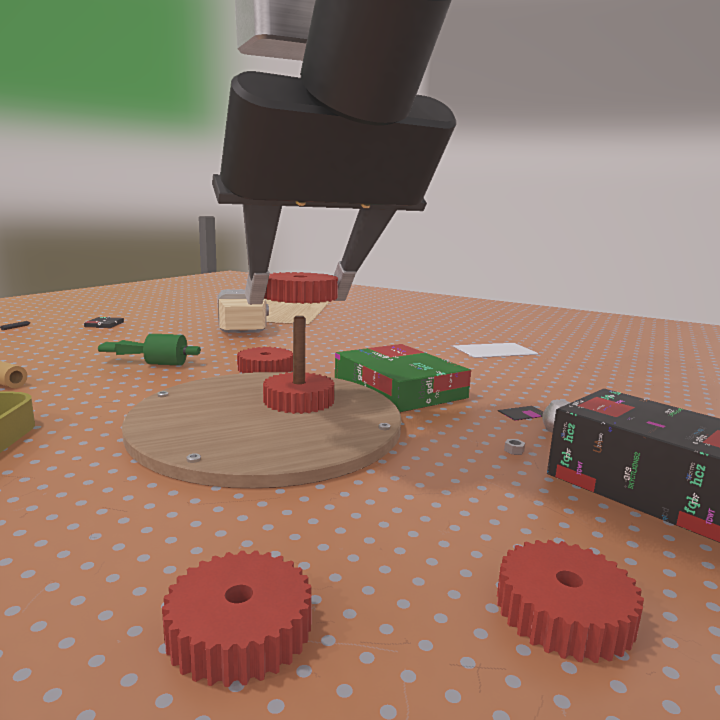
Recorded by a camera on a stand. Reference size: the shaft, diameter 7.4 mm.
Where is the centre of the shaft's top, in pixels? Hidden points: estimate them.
(299,316)
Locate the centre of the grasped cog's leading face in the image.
(300,297)
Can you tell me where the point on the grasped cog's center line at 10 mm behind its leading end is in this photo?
(300,280)
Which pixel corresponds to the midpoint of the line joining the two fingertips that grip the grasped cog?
(296,296)
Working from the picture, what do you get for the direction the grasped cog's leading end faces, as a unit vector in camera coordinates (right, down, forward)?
[-0.04, 0.96, 0.28]
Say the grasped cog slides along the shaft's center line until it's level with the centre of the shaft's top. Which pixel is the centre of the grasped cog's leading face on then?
(300,316)
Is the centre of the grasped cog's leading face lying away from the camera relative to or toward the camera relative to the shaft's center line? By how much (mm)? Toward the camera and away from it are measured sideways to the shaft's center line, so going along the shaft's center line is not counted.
Unclear from this view: probably between 6.0 mm toward and 7.0 mm away. I'd look again from closer, or from another side.
